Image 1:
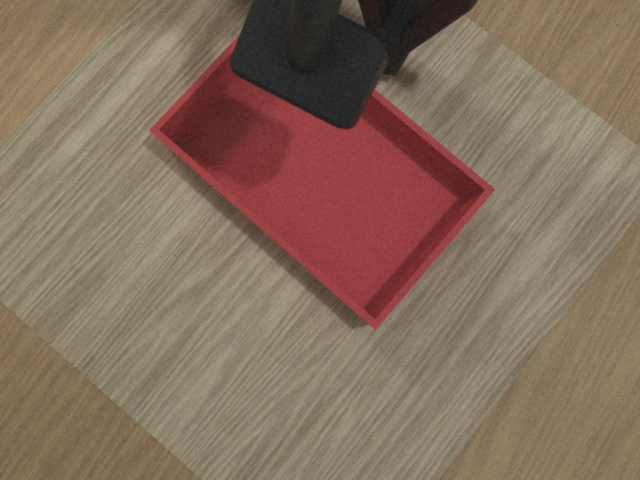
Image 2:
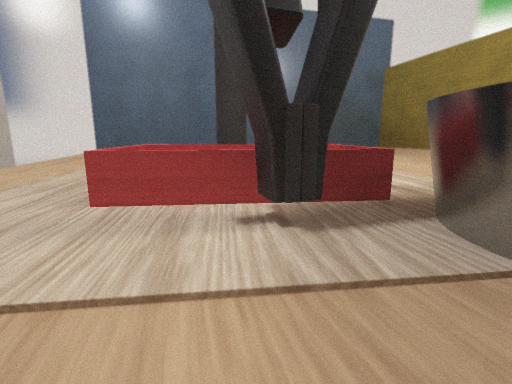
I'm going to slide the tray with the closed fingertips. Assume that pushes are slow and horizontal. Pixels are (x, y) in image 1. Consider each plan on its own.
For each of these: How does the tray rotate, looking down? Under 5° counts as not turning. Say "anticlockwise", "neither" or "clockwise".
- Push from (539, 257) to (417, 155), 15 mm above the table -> anticlockwise
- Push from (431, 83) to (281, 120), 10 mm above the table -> anticlockwise
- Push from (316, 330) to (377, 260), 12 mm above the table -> anticlockwise
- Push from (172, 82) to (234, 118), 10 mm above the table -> neither
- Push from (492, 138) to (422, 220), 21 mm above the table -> clockwise
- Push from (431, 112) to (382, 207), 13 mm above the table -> clockwise
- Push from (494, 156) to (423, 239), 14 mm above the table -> clockwise
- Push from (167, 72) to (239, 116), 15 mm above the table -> neither
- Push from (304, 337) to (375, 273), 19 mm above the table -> anticlockwise
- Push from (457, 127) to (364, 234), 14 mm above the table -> clockwise
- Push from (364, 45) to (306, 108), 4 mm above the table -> anticlockwise
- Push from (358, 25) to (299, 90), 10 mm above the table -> anticlockwise
